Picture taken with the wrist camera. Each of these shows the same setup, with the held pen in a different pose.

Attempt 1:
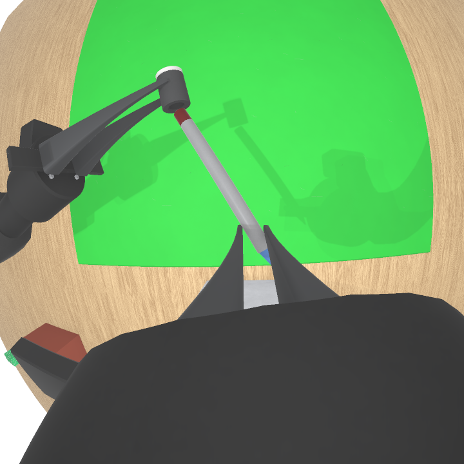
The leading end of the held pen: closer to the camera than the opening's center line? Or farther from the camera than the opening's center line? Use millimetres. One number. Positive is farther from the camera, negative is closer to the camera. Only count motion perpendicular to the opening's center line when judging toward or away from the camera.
5

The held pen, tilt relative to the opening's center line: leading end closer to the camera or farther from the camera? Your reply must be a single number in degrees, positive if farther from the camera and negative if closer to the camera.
13.8

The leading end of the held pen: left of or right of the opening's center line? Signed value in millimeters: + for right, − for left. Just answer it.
1
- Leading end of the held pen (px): (179, 112)
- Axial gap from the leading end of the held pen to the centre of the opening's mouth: 2 mm

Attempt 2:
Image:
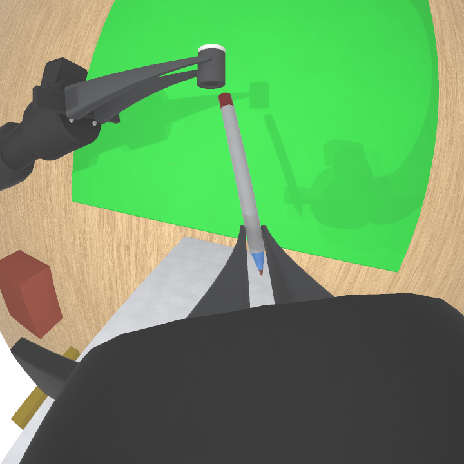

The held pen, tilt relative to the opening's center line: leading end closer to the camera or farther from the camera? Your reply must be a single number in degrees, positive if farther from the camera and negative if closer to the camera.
22.5

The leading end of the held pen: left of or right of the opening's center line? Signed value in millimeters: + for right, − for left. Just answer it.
10
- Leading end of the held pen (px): (224, 95)
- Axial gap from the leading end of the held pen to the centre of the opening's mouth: 9 mm

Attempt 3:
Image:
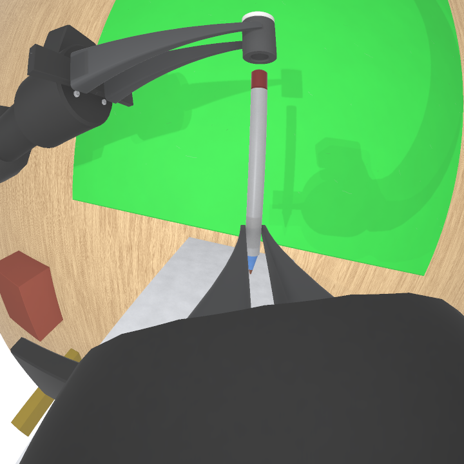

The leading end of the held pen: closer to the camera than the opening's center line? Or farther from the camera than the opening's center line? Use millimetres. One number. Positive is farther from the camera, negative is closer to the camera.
2

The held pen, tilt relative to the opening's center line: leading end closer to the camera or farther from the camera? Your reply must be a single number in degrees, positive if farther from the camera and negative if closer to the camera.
2.8

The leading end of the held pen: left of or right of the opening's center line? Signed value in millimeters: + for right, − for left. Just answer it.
0
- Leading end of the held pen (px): (259, 72)
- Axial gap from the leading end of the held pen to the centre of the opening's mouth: 10 mm

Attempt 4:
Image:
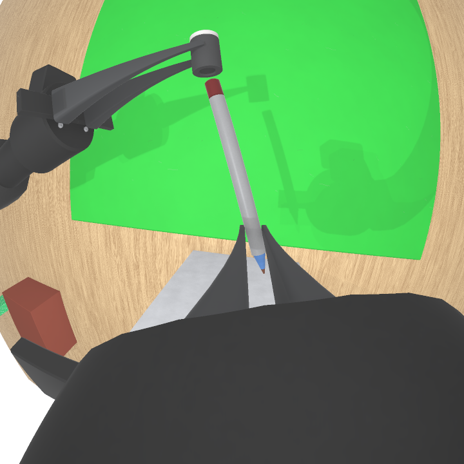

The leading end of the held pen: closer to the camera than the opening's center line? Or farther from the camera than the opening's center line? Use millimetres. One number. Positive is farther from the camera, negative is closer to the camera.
-9

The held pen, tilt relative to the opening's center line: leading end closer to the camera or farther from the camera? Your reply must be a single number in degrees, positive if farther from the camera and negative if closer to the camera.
5.0

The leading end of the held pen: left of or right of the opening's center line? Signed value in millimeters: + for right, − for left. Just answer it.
2
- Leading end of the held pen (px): (211, 81)
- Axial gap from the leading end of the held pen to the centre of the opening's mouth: 12 mm

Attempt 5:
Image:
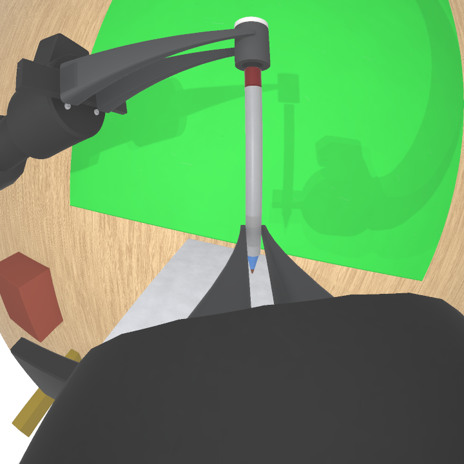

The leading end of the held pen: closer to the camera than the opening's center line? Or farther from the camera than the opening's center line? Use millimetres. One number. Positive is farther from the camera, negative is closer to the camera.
0

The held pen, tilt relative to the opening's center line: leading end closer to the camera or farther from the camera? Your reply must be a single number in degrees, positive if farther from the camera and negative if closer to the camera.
-0.3

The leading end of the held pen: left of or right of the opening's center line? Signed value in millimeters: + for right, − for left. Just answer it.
0
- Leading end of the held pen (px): (252, 68)
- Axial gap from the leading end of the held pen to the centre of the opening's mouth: 2 mm
